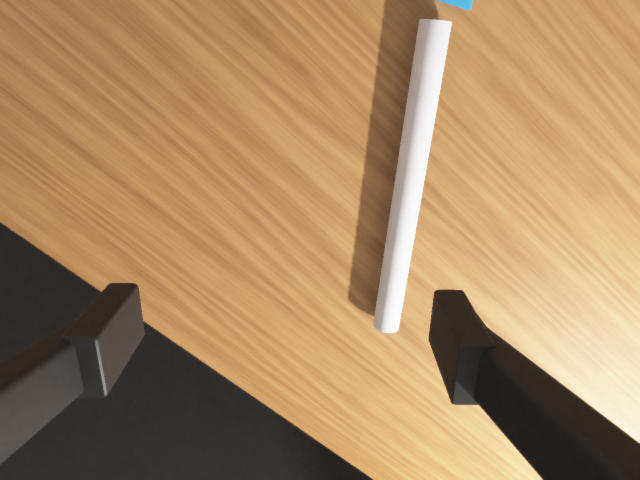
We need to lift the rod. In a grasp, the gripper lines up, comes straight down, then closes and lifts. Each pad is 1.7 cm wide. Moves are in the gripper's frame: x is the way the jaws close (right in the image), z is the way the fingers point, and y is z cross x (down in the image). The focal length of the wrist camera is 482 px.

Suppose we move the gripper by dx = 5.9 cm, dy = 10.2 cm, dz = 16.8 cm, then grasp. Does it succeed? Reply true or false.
true

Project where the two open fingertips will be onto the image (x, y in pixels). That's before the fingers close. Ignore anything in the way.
(320, 317) and (449, 319)

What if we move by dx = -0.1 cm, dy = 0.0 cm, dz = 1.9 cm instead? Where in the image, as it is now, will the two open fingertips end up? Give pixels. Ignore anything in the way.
(157, 283) and (417, 288)
